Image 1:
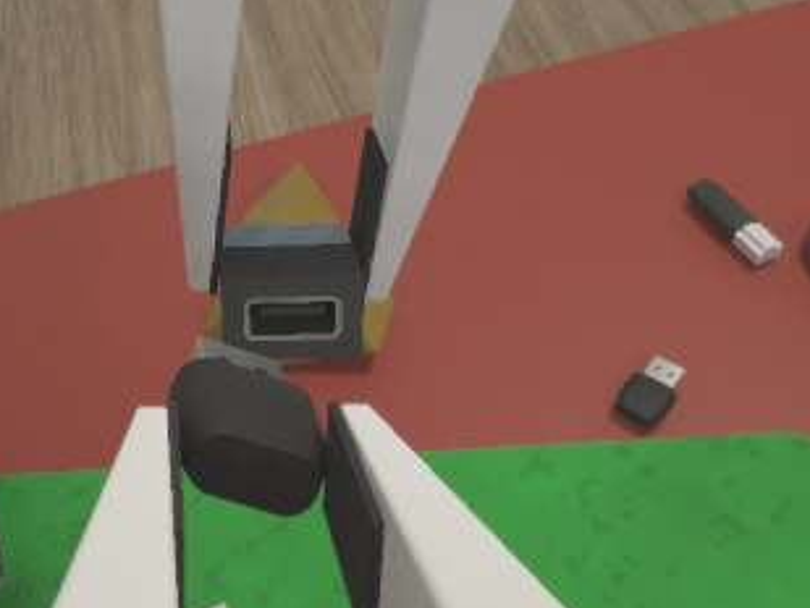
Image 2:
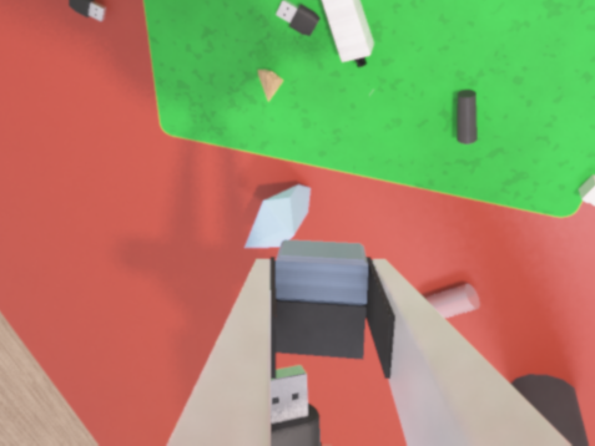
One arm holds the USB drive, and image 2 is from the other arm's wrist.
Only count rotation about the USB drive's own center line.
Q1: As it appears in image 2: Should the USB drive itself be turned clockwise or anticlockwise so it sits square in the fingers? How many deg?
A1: 20° clockwise
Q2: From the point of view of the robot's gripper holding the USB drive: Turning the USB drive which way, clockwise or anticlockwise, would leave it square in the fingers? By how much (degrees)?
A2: 20° anticlockwise
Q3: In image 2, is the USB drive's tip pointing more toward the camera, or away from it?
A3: toward
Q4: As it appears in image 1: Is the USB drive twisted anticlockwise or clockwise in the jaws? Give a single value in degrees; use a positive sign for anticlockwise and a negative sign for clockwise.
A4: -20
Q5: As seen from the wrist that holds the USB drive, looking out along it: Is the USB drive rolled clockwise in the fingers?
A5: yes
